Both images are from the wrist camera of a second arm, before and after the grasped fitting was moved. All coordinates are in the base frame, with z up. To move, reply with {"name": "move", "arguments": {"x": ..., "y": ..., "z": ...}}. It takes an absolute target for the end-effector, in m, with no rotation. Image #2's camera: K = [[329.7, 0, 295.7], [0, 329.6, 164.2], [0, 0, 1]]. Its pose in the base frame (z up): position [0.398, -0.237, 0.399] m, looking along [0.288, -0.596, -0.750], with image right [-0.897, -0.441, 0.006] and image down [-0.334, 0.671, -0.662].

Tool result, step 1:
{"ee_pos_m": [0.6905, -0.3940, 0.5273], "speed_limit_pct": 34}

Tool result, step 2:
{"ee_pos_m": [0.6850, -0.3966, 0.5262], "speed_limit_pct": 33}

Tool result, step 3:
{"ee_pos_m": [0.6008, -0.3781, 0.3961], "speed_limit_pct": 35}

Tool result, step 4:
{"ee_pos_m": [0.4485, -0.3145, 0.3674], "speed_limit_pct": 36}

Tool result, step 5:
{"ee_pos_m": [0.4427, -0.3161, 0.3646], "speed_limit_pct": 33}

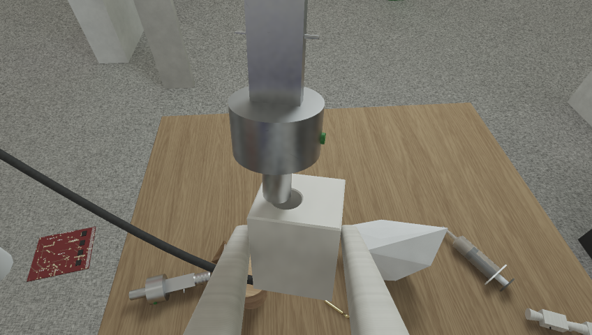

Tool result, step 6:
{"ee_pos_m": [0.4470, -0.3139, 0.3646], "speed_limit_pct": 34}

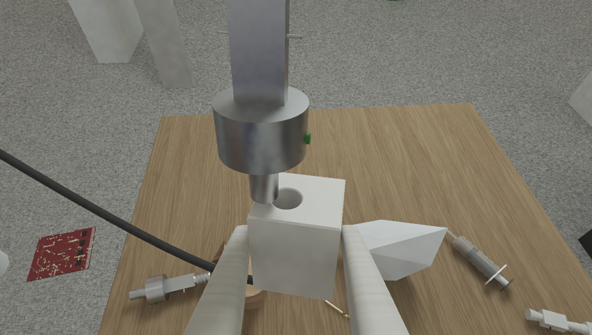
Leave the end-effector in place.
{"name": "move", "arguments": {"x": 0.4470, "y": -0.3139, "z": 0.3646}}

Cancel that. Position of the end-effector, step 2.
[0.6850, -0.3966, 0.5262]

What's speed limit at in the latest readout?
34%
